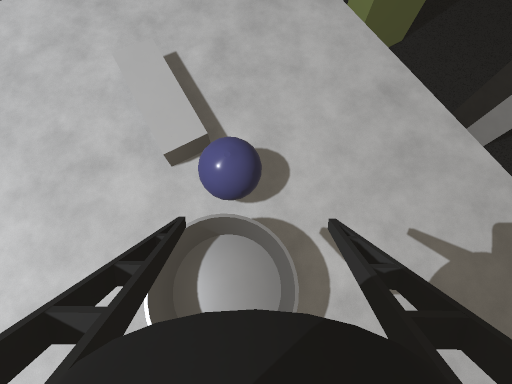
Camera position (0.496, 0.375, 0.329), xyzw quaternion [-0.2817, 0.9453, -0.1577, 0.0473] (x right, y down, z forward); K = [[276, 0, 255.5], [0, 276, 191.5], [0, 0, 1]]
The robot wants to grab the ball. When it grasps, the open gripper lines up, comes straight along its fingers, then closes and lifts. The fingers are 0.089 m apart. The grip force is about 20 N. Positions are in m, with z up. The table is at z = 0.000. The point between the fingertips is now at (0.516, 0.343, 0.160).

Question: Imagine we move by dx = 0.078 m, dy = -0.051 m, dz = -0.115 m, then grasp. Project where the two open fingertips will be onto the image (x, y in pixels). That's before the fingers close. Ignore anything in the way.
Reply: (183, 169) and (262, 170)

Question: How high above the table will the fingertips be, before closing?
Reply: 0.045 m

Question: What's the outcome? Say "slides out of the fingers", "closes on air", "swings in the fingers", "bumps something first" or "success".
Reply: success

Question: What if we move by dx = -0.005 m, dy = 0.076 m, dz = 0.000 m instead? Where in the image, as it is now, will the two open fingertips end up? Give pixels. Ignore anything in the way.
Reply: (107, 341) and (270, 343)

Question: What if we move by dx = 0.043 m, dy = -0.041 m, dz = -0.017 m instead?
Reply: (180, 151) and (298, 153)

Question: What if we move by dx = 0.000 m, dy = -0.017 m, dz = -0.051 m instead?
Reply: (213, 219) and (322, 220)

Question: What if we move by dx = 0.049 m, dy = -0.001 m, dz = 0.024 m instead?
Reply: (108, 165) and (263, 166)

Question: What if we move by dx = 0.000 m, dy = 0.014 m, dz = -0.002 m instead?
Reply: (172, 242) and (316, 243)

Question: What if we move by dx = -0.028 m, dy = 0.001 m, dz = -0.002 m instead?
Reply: (221, 247) and (366, 249)

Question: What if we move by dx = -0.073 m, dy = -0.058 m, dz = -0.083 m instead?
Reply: (309, 232) and (406, 233)

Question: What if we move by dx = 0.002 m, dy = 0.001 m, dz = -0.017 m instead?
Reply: (189, 226) and (319, 228)
